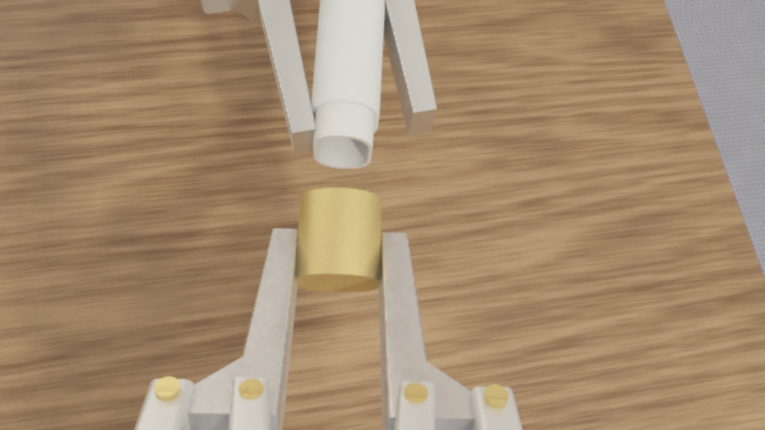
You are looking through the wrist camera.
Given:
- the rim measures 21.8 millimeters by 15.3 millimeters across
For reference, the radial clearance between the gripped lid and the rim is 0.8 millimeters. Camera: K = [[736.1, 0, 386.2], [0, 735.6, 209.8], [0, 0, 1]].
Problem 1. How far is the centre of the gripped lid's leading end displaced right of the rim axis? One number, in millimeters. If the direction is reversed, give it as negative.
0.5
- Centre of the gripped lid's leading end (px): (341, 202)
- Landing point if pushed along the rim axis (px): (345, 146)
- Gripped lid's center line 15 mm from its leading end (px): (339, 261)
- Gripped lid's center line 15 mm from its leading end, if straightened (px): (337, 260)
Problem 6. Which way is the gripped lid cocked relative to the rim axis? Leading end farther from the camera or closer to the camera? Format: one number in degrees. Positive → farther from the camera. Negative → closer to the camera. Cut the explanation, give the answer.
-4
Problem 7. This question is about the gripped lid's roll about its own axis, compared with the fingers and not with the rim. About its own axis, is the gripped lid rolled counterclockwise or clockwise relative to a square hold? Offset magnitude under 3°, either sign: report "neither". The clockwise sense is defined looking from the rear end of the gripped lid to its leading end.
neither
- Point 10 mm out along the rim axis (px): (340, 188)
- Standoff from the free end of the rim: 15.4 mm
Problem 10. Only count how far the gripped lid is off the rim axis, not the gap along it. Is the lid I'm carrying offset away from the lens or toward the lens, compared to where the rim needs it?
It's offset toward the lens.
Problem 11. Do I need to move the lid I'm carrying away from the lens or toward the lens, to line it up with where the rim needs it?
I need to move it away from the lens.
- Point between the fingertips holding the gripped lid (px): (339, 254)
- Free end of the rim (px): (342, 153)
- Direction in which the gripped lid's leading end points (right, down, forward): [0.02, -0.96, 0.27]
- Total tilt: 4°
